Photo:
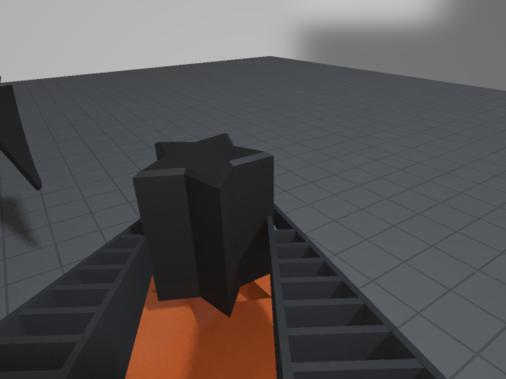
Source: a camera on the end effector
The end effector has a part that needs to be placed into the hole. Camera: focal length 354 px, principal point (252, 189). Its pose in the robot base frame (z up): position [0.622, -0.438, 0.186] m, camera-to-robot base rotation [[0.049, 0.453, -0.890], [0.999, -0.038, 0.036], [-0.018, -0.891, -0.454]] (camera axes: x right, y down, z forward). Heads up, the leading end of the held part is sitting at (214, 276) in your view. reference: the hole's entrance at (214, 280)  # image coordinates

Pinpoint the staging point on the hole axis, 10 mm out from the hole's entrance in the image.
(212, 258)
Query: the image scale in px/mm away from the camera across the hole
1.9
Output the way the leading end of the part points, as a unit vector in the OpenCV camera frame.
[0.03, 0.88, 0.47]
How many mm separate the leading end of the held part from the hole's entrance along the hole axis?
8.6 mm
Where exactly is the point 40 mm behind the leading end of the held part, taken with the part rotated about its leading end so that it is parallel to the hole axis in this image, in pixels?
(205, 165)
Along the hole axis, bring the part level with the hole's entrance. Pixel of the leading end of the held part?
(216, 296)
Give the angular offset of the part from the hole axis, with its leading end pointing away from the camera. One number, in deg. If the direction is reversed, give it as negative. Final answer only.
+1
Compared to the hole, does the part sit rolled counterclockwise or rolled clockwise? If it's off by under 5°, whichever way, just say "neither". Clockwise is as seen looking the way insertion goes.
counterclockwise
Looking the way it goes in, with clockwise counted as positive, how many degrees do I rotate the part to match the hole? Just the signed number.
+23
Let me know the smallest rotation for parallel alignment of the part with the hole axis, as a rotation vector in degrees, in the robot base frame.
[-1, -1, 0]
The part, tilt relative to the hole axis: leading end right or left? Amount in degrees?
right, 1°
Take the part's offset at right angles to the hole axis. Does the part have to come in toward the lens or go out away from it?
out
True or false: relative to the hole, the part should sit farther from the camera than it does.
True
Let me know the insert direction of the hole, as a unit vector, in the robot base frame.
[0.00, 0.00, -1.00]
